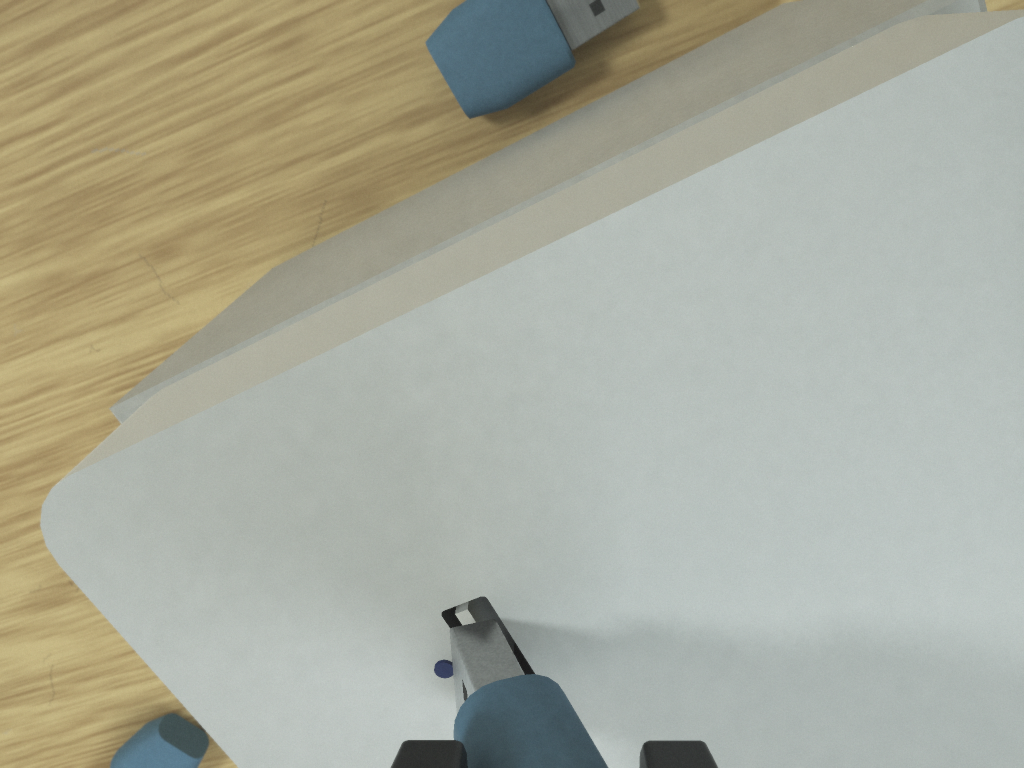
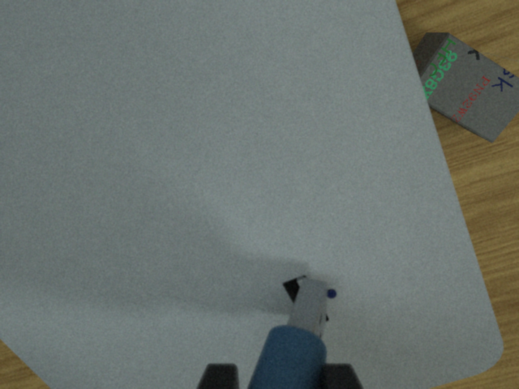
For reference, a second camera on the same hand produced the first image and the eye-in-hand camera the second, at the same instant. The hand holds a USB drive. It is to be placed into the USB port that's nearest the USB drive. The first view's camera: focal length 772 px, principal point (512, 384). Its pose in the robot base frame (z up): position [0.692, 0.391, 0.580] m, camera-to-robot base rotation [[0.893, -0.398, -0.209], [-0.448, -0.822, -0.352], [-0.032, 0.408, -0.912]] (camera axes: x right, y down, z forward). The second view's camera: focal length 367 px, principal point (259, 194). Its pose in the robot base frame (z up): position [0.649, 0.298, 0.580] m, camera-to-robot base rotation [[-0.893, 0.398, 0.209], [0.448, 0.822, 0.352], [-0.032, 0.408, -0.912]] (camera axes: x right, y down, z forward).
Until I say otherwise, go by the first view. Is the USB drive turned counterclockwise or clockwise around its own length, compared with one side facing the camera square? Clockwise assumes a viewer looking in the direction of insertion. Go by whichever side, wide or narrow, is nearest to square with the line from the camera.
Clockwise
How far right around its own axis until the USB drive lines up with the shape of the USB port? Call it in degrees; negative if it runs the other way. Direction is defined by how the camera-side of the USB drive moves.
-25
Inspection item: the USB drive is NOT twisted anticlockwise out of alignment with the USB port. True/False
True
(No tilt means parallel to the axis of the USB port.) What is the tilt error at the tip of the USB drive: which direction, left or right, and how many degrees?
Left, 17°
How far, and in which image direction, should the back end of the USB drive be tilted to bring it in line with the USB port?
17° to the left
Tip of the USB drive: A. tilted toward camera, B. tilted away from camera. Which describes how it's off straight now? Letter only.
B
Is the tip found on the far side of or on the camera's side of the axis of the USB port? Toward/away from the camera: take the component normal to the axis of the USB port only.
Far side
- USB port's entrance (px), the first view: (492, 650)
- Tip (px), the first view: (476, 678)
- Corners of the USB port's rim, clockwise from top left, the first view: (439, 612), (485, 594), (543, 686), (499, 701)
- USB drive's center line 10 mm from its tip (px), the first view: (505, 747)
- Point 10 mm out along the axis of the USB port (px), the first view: (485, 735)
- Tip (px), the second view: (315, 300)
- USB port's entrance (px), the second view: (306, 302)
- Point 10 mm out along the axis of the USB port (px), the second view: (311, 341)
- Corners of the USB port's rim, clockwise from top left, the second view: (281, 283), (304, 274), (329, 320), (307, 328)
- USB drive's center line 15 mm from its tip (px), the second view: (293, 373)
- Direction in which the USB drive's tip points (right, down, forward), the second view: [0.34, -0.54, 0.77]
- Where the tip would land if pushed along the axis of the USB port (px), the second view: (314, 294)
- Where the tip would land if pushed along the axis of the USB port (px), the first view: (478, 664)
